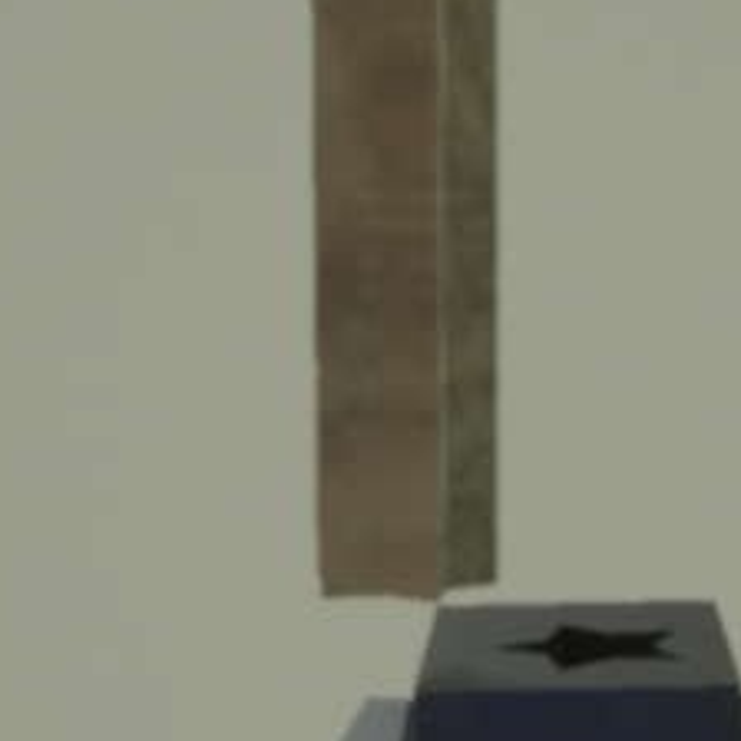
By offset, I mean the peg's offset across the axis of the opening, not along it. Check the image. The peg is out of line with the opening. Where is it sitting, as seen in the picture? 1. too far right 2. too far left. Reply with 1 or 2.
2

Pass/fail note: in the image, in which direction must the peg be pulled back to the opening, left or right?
Right

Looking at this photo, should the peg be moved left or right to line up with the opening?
It should be moved right.

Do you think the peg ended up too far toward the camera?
Yes

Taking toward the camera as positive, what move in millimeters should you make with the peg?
-2 mm

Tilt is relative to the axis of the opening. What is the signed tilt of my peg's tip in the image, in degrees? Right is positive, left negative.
-2°

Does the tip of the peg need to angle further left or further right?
Further right
